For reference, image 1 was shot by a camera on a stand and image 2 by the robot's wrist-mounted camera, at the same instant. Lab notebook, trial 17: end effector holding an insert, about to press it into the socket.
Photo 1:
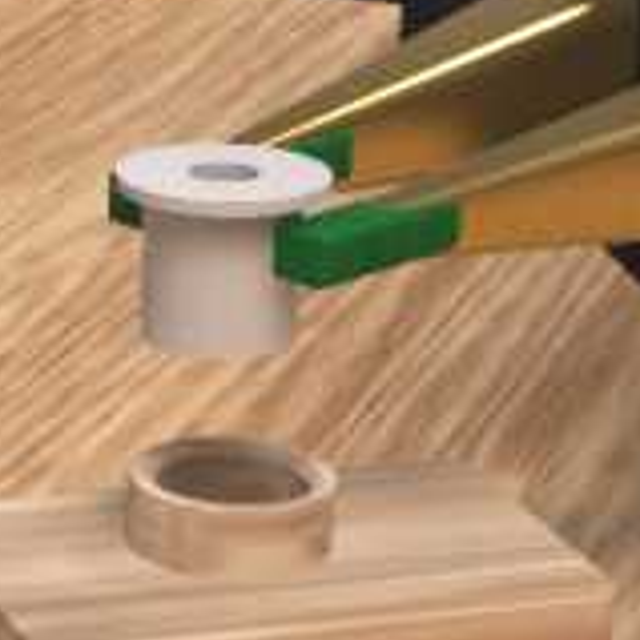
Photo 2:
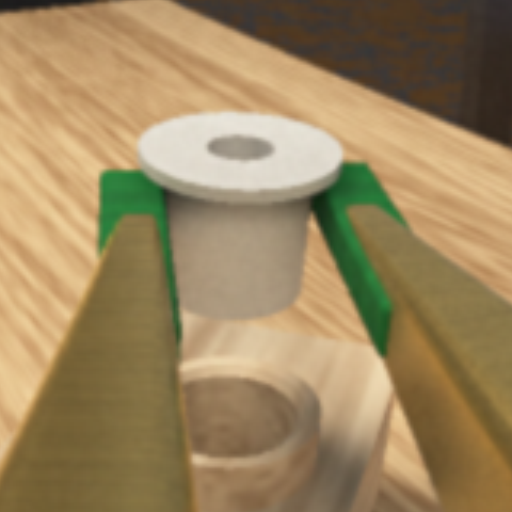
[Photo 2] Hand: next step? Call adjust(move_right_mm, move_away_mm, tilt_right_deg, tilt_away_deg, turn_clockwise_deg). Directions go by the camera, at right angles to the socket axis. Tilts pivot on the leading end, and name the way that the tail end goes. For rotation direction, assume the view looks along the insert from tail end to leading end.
adjust(0.7, -4.4, -2, -1, 0)
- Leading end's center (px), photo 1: (219, 334)
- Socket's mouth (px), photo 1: (232, 473)
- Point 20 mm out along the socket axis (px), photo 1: (240, 337)
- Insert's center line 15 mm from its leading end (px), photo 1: (222, 228)
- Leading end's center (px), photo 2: (229, 283)
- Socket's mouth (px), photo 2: (226, 408)
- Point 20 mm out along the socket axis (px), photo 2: (233, 306)
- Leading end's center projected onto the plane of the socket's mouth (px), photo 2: (223, 392)
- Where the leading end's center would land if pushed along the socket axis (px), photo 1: (211, 480)
